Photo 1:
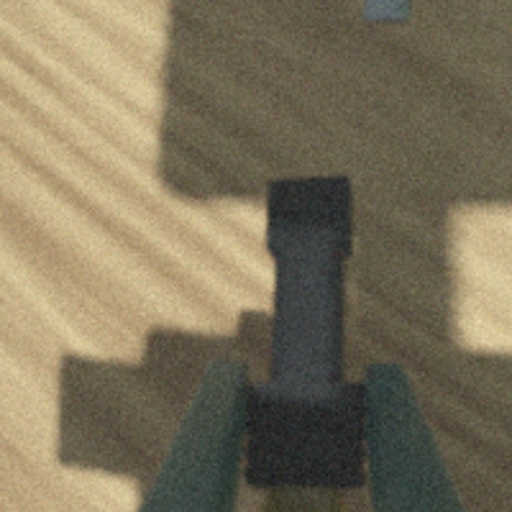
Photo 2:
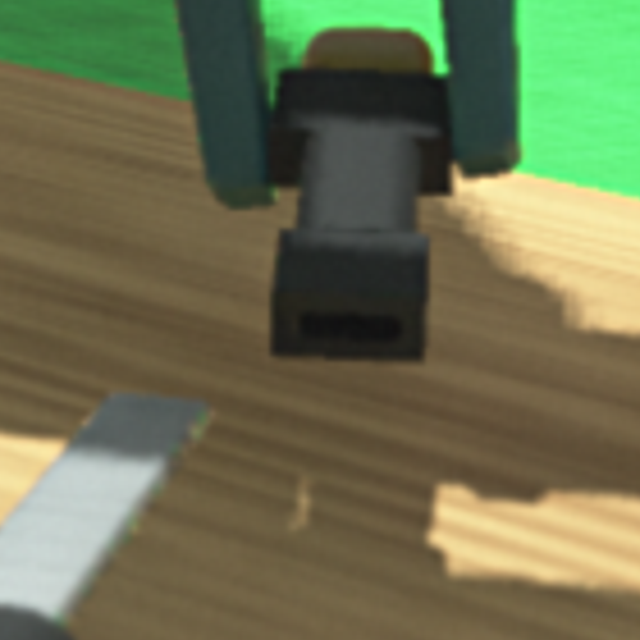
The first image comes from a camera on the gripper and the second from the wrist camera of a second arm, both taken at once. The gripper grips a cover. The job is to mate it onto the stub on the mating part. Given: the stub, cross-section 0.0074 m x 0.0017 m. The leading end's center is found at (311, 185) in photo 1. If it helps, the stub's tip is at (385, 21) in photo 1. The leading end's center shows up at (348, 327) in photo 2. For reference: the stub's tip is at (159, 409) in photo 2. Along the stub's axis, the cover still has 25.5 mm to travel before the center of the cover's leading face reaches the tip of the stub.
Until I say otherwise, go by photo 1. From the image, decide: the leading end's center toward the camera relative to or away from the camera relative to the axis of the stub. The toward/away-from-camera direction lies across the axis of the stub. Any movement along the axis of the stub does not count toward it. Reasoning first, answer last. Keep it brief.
Photo 1: leading end at (311, 185), stub at (385, 21)
Photo 2: leading end at (348, 327), stub at (159, 409)
Let g be the gap along the axis, d the offset away from photo 1's camera, and s the offset to the right in photo 1
s ≈ -8.6 mm
In photo 1 it looks 23.9 mm out along the axis: 0.92 g + 0.4 d + 0.02 s = 23.9
In photo 2 it looks 13.1 mm out along the axis: 0.34 g - 0.68 d - 0.65 s = 13.1
Solving: g = 25.4 mm, d = 1.7 mm
Answer: Away
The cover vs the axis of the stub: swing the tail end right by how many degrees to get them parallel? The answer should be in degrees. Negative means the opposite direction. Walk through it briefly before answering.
Leading end at (311, 185)
30 mm back along its center line: (306, 393)
If it were straight, that would be at (290, 396)
The difference has a component of 18.0 px right
At about 7.52 px/mm, that's 18.0 / 7.52 = 2.4 mm
Its tail end leans asin(2.4 / 30) = 5° that way, so its leading end points left
Answer: -5
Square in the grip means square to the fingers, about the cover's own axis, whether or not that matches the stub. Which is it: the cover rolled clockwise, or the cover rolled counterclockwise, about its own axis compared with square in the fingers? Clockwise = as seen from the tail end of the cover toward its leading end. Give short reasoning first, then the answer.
Across its leading end, its midline runs from (271, 187) to (351, 182)
Square in the fingers, that would run from (270, 184) to (351, 186)
So it's rolled about 11° counterclockwise
Answer: Counterclockwise
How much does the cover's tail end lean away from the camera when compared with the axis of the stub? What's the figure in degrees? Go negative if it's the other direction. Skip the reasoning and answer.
-14
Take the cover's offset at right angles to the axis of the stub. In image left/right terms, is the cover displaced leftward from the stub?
Yes
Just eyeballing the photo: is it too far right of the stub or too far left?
It's too far left.
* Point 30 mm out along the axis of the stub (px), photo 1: (369, 219)
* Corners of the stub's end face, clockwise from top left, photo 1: (360, 19), (408, 19), (409, 24), (362, 23)
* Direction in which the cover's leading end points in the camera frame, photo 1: [0.01, -0.86, 0.52]
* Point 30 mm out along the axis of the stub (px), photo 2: (241, 302)
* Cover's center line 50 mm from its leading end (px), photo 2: (369, 61)
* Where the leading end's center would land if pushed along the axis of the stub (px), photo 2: (290, 422)
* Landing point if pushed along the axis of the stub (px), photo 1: (328, 20)
